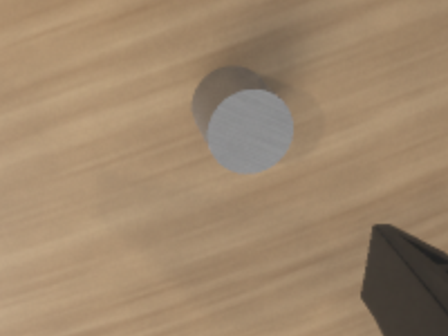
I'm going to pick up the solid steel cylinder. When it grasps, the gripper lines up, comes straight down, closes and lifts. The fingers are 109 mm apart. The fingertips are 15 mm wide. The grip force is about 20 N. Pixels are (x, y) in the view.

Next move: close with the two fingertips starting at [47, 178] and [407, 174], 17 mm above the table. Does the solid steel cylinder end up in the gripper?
No
